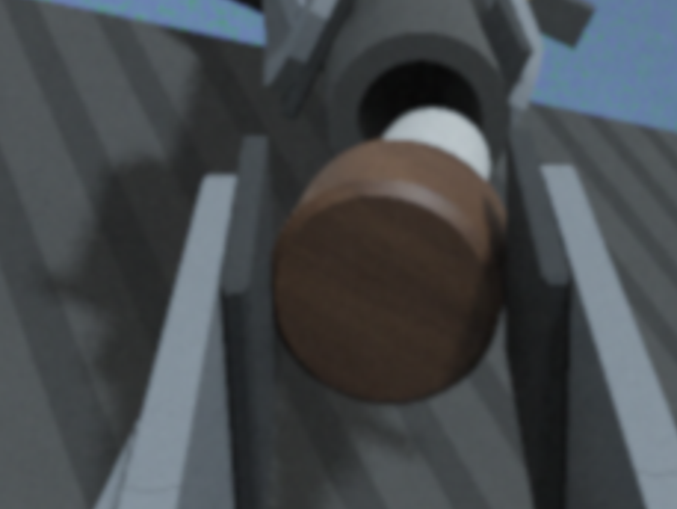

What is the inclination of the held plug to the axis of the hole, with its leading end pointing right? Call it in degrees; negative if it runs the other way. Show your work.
Leading end at (433, 163)
30 mm back along its center line: (394, 263)
If it were straight, that would be at (463, 288)
The difference has a component of 60.7 px left
At about 11.65 px/mm, that's 60.7 / 11.65 = 5.2 mm
Its back end leans asin(5.2 / 30) = 10° that way, so its leading end points right
Final answer: 10
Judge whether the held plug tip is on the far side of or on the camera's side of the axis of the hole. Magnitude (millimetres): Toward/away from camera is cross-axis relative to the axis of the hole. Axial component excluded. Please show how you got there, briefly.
Leading end at (433, 163), hole at (419, 120)
Gap along the axis ≈ 15.4 mm
Pushed straight in, it lands at (422, 115)
Its miss has a component of 4.1 px towards the camera
Scale that way ≈ 8.19 px/mm
Offset = 4.1 / 8.19 = 0.5 mm
Final answer: camera's side, 0.5 mm
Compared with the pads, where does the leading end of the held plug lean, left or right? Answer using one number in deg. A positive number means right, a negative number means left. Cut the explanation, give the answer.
9
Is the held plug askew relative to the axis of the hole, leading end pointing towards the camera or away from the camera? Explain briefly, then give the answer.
Leading end at (433, 163)
30 mm back along its center line: (394, 263)
If it were straight, that would be at (463, 288)
The difference has a component of 36.5 px towards the camera
At about 10.66 px/mm, that's 36.5 / 10.66 = 3.4 mm
Its back end leans asin(3.4 / 30) = 7° that way, so its leading end points away from the camera
Final answer: away
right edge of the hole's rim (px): (481, 106)
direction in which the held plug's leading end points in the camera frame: [0.14, -0.20, 0.97]
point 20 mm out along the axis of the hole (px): (434, 185)
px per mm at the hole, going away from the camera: 8.2
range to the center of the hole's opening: 17.2 cm
